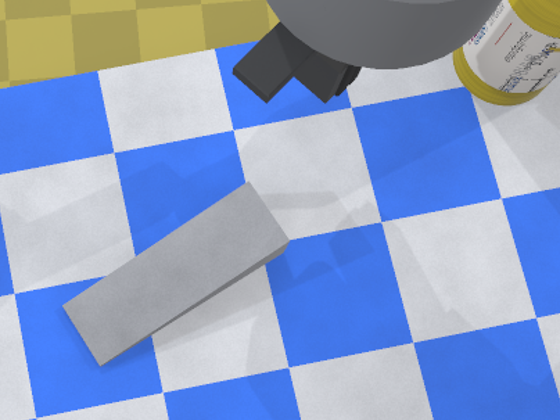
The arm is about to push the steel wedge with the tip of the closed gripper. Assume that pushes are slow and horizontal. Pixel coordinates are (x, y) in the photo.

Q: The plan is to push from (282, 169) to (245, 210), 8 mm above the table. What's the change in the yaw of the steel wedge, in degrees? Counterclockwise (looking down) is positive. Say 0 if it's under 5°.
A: 0
